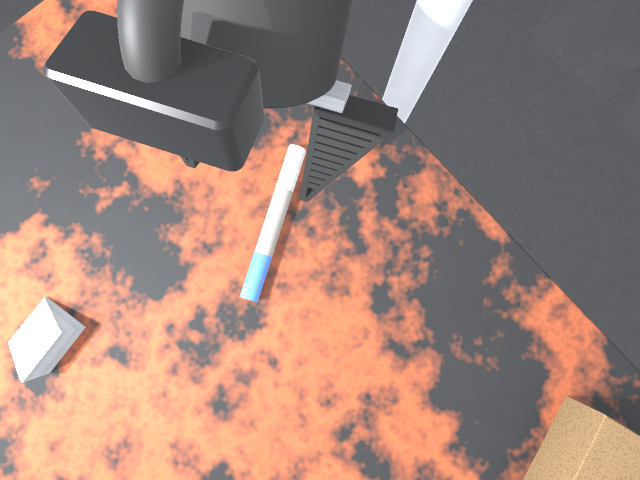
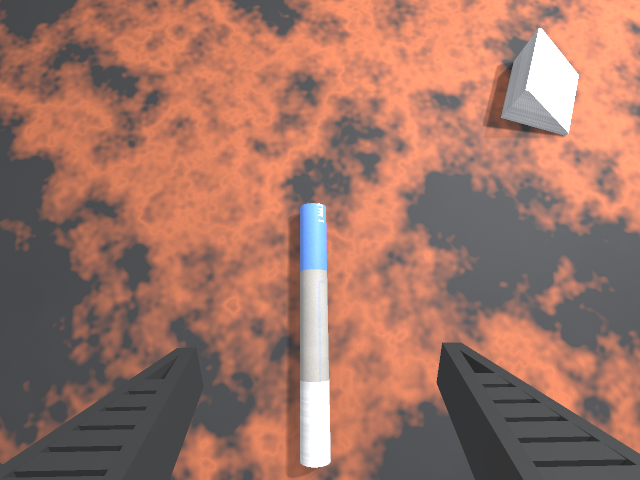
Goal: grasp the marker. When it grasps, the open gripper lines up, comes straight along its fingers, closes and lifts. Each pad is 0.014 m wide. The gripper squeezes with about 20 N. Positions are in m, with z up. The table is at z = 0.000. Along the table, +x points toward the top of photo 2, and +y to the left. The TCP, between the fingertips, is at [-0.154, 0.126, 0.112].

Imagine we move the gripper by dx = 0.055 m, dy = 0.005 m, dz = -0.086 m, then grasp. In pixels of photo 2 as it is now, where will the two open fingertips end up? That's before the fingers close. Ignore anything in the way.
[254, 241] and [369, 239]

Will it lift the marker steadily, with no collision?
No
